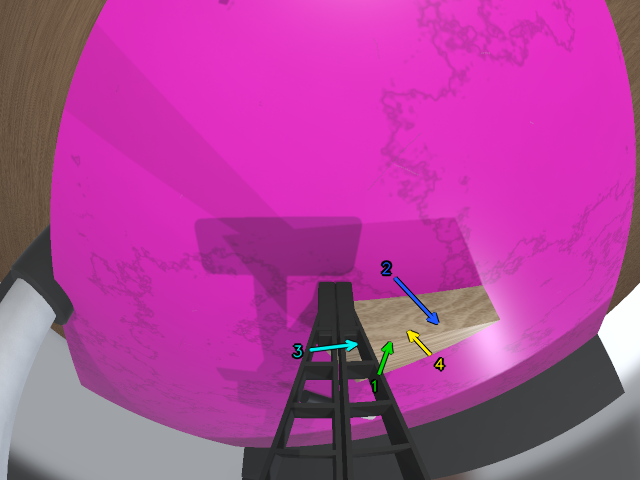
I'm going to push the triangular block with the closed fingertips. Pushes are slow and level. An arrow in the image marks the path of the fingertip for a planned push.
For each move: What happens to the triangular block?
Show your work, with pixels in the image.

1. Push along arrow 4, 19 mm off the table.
Center of mass: (391, 335)
Path: (429, 354) to (409, 332)
Looking along the push, its line passes 13 mm right of the center of mass.
Pushing on the right turns it counterclockwise.
Answer: It slides, and turns counterclockwise by about 30° (seen from above).
